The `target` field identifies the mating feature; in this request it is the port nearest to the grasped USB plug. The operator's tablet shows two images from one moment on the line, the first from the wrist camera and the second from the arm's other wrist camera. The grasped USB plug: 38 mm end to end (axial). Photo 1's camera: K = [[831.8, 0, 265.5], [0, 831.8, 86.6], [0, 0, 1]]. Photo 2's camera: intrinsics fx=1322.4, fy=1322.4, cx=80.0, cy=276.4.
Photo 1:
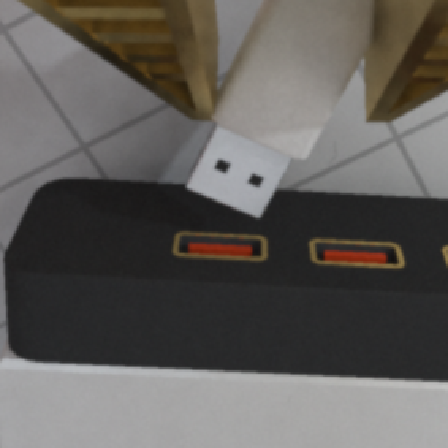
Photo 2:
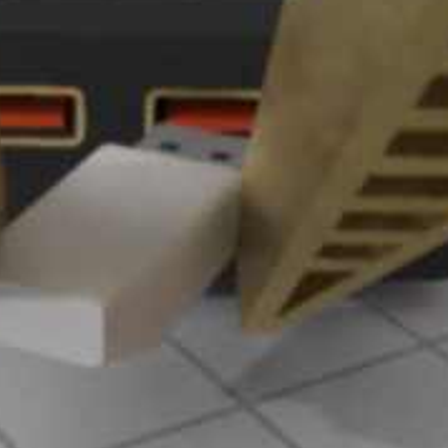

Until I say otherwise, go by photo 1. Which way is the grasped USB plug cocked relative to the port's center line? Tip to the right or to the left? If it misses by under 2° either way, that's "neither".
Left
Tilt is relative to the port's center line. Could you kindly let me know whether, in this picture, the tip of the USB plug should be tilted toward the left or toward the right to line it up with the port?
The tip should be tilted toward the right.
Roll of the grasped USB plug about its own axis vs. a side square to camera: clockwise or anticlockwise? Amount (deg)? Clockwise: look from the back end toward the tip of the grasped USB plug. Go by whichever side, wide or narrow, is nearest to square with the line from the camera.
Anticlockwise, 11°
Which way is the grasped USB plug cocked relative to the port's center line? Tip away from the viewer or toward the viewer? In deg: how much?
Away, 1°
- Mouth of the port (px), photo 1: (220, 246)
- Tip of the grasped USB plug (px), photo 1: (223, 196)
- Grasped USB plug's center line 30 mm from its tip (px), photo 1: (314, 23)
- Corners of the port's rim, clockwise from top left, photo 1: (180, 234), (261, 239), (262, 258), (177, 253)
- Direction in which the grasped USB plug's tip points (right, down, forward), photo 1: [-0.43, 0.83, 0.34]
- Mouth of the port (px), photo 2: (212, 119)
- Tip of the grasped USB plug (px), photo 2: (214, 152)
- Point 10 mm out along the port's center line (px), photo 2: (214, 157)
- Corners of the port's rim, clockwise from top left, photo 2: (153, 95), (273, 97), (270, 143), (152, 141)
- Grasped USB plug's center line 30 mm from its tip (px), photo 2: (89, 279)
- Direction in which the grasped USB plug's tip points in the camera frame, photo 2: [0.43, -0.43, 0.80]
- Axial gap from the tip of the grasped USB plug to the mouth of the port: 9 mm
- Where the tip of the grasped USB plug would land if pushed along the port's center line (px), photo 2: (212, 119)
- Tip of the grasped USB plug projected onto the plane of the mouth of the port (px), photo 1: (220, 246)
